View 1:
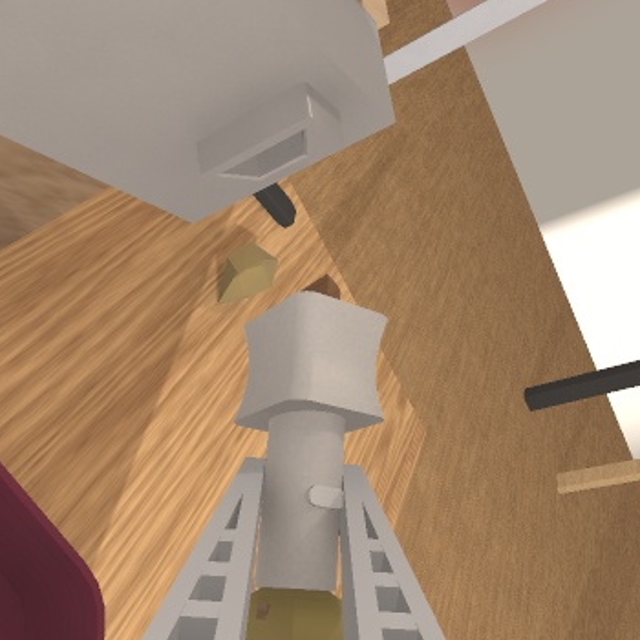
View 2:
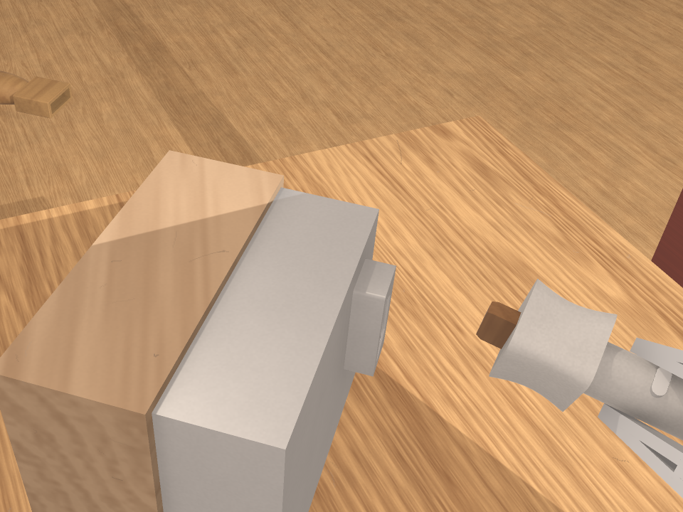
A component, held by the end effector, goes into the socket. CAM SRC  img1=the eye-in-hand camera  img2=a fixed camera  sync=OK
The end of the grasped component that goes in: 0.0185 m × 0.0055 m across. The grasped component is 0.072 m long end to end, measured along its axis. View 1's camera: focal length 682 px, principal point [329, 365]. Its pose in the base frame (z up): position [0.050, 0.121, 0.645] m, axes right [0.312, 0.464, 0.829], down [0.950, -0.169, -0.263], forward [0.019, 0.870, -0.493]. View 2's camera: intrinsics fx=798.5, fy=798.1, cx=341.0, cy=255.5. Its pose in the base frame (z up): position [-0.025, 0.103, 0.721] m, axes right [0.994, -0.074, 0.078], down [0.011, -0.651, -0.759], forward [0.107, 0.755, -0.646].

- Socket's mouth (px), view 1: [271, 161]
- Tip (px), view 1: [315, 290]
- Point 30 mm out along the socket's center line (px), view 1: [290, 295]
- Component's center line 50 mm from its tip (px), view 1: [299, 528]
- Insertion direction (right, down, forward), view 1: [-0.14, -0.95, 0.27]
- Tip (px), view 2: [484, 315]
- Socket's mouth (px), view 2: [384, 322]
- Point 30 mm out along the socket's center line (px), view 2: [500, 350]
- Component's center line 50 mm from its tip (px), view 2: [666, 400]
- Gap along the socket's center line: 24.7 mm
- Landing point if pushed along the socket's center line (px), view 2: [394, 294]
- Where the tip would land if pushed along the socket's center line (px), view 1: [300, 188]

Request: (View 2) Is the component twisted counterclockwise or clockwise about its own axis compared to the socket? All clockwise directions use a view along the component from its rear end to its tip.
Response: Counterclockwise

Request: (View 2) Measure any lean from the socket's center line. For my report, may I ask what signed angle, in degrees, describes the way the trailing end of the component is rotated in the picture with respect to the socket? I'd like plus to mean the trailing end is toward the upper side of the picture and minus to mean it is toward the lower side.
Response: -12°

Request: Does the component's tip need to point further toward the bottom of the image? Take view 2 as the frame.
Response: Yes

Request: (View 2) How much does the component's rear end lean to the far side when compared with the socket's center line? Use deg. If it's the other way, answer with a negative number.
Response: -1

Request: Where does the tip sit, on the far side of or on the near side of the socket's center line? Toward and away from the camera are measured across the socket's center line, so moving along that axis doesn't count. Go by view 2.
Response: Far side

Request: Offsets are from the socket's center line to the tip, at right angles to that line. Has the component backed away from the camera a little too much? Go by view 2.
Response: Yes

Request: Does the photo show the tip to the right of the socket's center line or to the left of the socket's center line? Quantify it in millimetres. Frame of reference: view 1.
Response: Right, 5.4 mm

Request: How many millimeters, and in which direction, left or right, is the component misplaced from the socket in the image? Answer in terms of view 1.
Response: 5.4 mm, right
